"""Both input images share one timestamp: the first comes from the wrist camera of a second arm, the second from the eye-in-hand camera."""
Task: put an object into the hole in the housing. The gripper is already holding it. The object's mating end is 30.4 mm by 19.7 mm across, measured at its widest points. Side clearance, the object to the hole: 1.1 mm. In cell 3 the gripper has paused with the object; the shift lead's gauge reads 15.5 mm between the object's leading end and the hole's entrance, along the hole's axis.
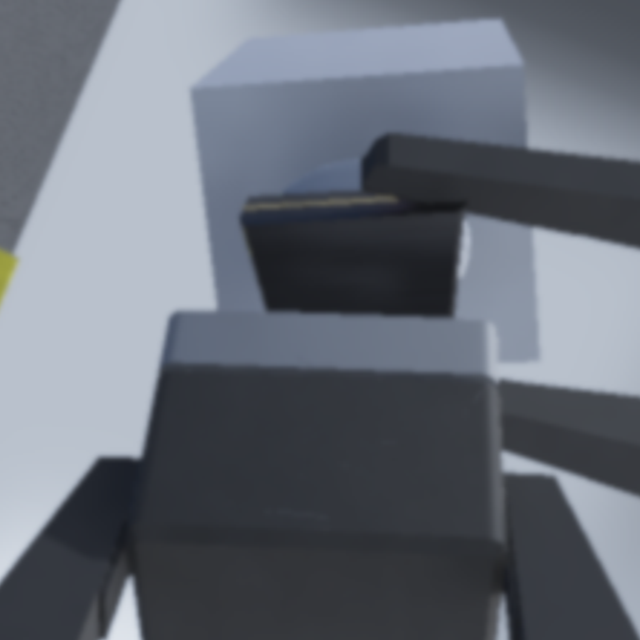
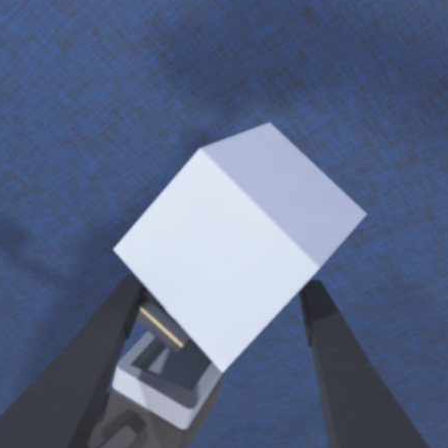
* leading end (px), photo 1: (357, 285)
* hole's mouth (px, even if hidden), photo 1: (331, 398)
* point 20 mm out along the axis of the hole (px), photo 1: (338, 292)
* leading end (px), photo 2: (173, 314)
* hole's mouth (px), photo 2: (181, 352)
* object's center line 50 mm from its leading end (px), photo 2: (257, 221)
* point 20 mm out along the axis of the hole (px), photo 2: (194, 308)
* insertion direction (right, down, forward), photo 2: [-0.25, 0.88, 0.40]
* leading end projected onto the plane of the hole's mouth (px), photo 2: (163, 349)
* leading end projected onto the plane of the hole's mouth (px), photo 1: (352, 368)

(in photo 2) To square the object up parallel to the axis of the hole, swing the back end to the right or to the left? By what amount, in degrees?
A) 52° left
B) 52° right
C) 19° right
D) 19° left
D

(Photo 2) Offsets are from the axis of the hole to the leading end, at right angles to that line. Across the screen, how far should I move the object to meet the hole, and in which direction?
6.1 mm to the right

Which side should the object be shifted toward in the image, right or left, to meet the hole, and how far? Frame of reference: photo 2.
Right, 6.1 mm

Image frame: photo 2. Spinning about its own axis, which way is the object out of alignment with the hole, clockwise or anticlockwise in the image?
It's out clockwise.

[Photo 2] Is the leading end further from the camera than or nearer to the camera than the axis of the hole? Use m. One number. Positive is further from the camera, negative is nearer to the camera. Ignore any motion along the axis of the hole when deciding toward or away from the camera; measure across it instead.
-0.0009

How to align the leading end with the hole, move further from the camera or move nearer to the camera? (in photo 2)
further

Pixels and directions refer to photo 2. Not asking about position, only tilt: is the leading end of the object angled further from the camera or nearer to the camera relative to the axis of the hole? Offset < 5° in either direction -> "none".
further

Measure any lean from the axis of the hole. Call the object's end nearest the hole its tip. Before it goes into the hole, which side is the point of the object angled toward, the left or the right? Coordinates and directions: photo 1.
It's angled toward the left.

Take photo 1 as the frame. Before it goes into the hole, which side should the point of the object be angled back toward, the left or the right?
It should be angled back toward the right.
